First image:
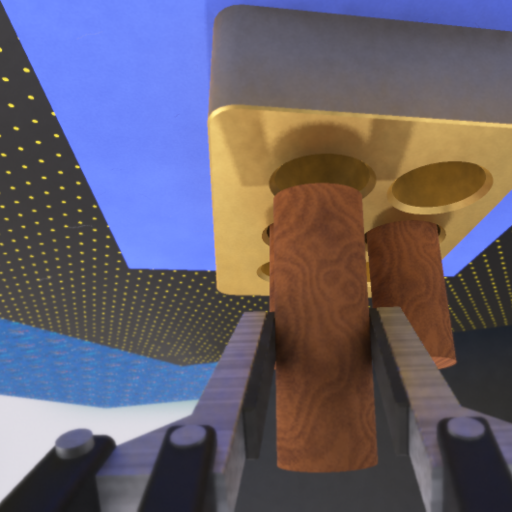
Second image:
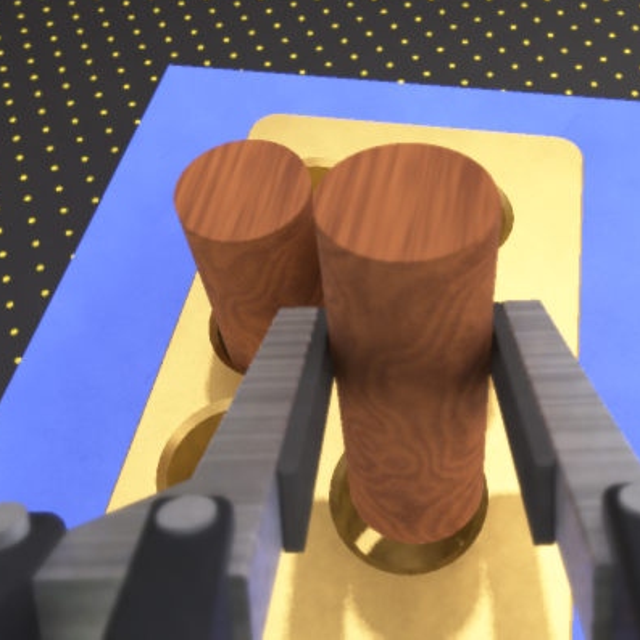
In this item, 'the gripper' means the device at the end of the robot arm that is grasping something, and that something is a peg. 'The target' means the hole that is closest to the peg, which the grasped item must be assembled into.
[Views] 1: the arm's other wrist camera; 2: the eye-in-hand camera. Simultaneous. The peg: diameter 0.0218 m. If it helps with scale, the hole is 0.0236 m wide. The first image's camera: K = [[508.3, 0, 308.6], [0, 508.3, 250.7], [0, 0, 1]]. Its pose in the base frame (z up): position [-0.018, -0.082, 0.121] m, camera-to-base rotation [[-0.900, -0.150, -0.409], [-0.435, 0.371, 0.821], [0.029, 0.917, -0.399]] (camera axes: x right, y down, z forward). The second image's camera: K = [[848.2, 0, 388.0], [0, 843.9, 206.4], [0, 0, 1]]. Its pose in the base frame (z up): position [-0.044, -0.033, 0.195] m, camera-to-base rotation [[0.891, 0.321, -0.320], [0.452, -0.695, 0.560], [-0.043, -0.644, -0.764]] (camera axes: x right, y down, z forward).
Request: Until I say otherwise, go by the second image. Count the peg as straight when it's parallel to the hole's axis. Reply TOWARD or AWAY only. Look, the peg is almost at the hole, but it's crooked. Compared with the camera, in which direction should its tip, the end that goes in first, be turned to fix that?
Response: AWAY
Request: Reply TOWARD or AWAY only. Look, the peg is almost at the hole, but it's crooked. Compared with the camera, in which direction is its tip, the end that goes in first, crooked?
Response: TOWARD
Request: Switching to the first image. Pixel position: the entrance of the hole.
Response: [322, 184]
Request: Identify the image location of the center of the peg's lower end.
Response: [317, 199]
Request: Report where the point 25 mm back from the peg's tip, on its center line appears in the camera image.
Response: [321, 300]
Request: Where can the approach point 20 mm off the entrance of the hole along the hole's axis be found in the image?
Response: [326, 258]
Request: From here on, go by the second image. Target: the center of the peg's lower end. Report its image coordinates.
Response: [416, 480]
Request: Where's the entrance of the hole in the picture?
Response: [408, 492]
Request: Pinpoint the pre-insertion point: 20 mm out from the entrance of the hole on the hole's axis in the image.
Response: [405, 440]
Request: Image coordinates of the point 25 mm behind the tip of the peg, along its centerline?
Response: [412, 385]
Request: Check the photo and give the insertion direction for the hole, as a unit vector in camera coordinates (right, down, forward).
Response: [0.04, 0.64, 0.76]
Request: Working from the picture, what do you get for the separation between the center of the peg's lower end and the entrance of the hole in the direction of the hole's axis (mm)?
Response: 4.1
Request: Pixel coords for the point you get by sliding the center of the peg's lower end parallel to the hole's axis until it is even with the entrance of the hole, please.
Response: [416, 490]
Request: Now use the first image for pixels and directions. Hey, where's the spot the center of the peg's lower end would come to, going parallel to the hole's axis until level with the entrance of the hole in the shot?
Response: [317, 185]
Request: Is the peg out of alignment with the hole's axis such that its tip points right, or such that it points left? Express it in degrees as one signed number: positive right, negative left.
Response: 0
